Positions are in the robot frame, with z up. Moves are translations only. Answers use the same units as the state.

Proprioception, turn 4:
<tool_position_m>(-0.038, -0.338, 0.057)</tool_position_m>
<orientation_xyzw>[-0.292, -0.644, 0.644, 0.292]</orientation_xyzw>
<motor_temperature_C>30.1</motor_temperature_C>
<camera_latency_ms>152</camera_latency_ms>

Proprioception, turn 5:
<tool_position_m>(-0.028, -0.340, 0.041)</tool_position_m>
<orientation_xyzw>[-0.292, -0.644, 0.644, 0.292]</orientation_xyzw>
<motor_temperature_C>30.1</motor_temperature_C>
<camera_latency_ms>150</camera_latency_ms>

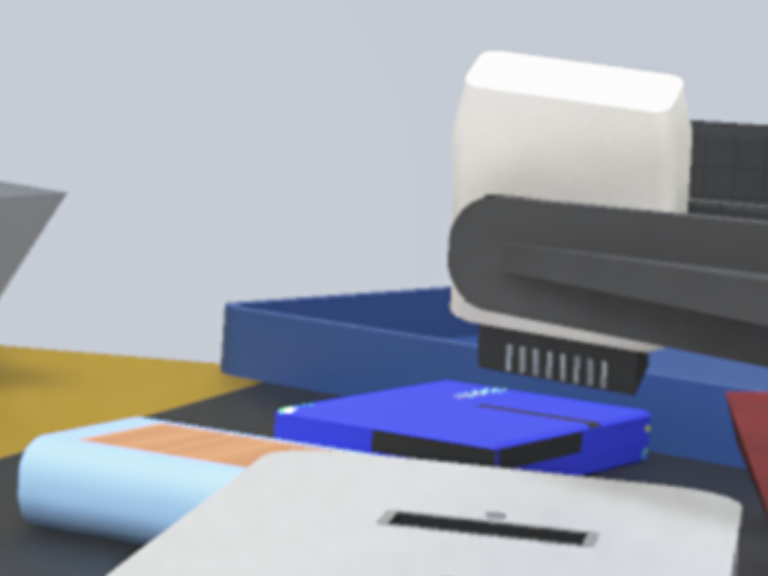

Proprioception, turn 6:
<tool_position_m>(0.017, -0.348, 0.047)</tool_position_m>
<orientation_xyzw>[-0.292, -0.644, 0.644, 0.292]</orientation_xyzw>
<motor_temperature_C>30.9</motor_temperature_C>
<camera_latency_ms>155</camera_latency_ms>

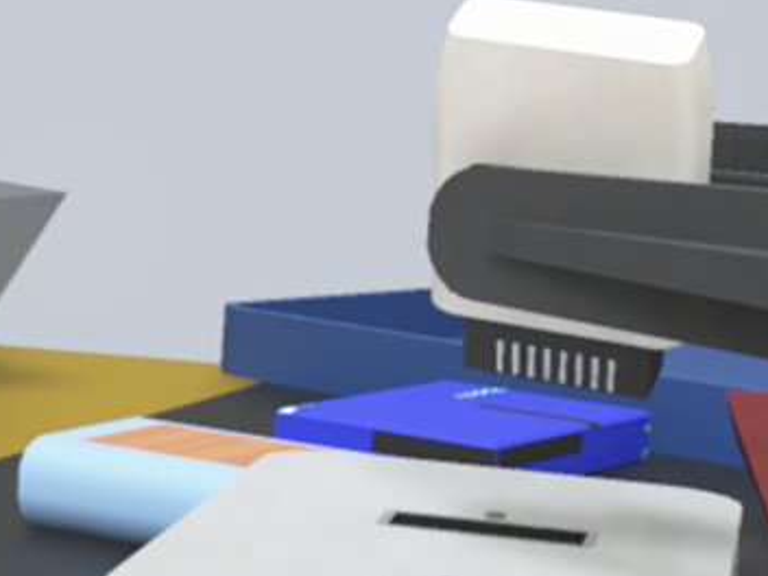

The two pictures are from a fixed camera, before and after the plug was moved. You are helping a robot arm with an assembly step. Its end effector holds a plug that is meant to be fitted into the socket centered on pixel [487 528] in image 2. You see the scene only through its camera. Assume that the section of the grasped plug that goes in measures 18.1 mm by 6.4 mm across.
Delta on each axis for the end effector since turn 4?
(0.055, -0.010, -0.010)
